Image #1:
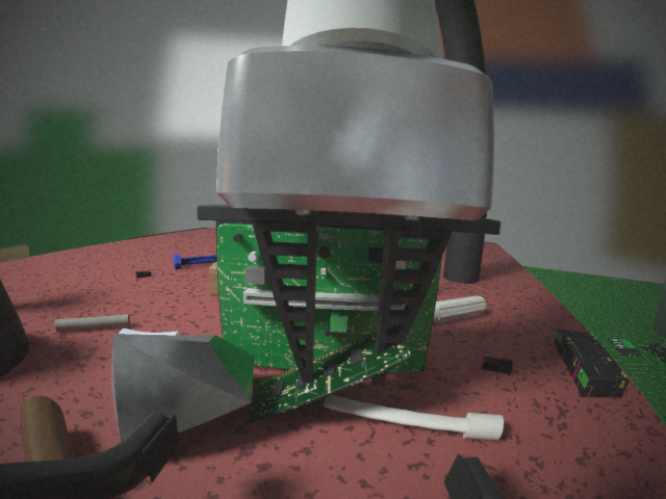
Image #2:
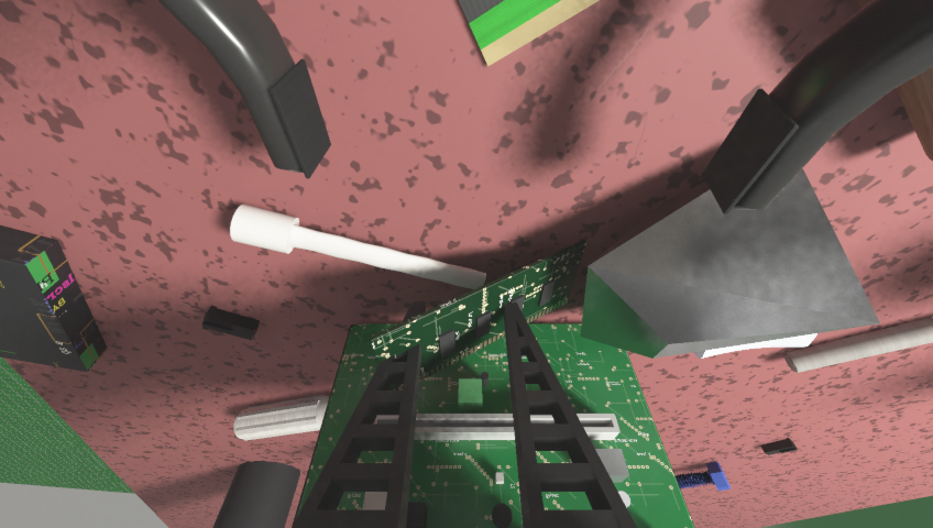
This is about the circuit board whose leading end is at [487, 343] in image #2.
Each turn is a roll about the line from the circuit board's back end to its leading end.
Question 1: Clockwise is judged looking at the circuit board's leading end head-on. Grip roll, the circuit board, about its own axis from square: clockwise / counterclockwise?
Clockwise

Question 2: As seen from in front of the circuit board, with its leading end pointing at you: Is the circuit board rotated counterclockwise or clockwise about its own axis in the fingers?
Clockwise

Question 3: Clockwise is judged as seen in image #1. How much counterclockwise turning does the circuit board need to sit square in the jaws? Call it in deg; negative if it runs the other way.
-31

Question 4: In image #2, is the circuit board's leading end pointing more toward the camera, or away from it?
Away
